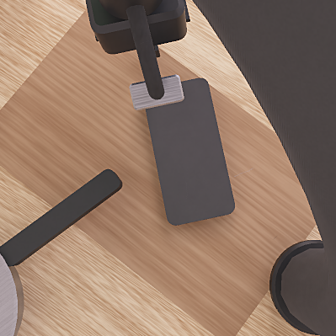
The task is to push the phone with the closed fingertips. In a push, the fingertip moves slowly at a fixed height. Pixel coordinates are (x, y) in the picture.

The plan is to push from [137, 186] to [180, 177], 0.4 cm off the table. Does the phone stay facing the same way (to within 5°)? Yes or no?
No
